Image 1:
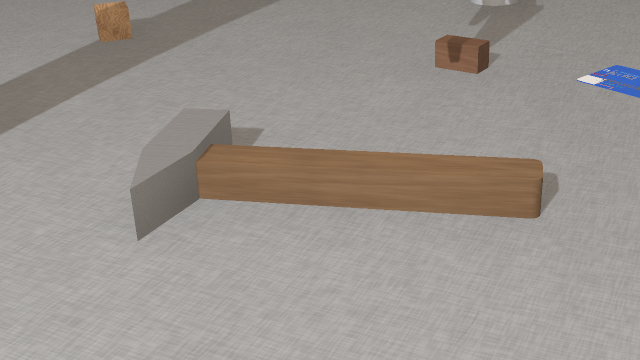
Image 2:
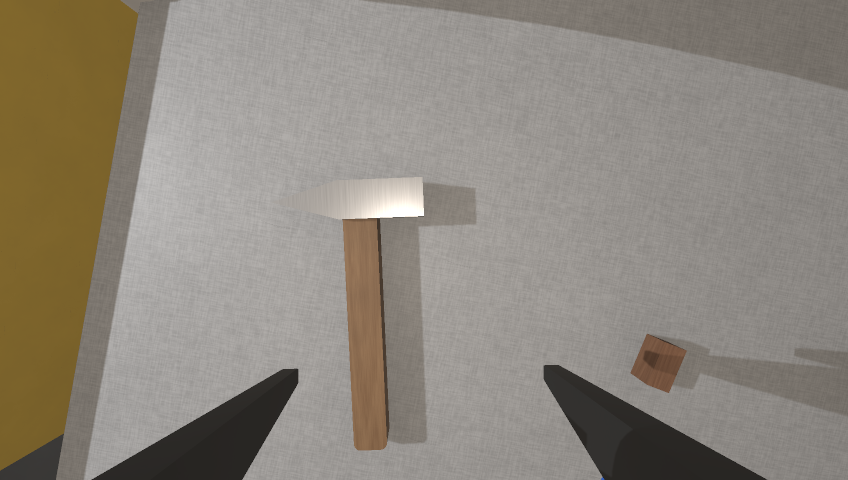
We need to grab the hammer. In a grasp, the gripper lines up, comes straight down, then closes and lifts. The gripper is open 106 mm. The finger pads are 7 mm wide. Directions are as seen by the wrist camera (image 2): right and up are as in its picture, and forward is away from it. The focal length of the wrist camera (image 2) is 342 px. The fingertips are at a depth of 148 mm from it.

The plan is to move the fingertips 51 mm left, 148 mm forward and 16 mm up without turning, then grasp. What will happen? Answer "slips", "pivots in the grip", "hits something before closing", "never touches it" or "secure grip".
pivots in the grip

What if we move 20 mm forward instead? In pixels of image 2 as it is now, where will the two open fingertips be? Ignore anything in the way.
[313, 359] and [529, 356]

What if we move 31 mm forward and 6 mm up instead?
[320, 339] and [522, 337]
